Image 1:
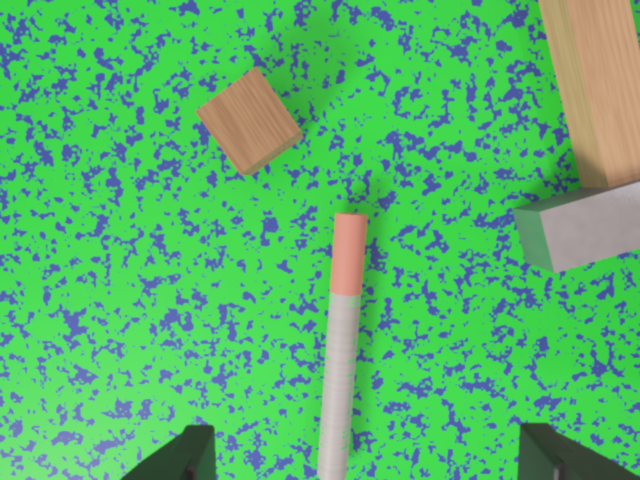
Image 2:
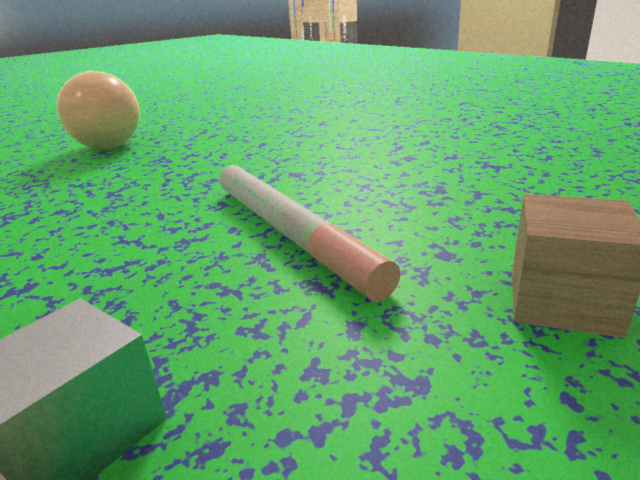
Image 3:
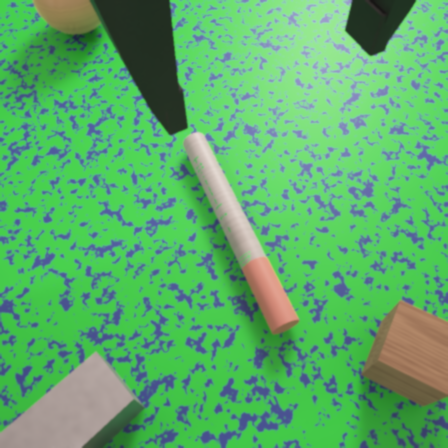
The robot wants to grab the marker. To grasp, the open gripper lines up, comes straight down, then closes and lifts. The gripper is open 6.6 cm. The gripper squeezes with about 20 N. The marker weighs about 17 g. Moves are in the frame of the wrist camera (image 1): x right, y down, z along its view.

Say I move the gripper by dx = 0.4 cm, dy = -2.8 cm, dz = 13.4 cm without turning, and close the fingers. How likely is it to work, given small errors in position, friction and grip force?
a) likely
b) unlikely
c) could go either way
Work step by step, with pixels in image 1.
Open fingertips: (283, 278) and (412, 278)
Their height above the table: 0.6 cm
Way in: clear.
The fingers overlap it by 1.0 cm from their tips.
Width at the pads: 1.6 cm
Once gripped, the pads press on it head-on.
Weight: about 17 g
Center of mass: (341, 347), 3.5 cm horizontally from the middle of where it's gripped
The pads can hold that.
Answer: a
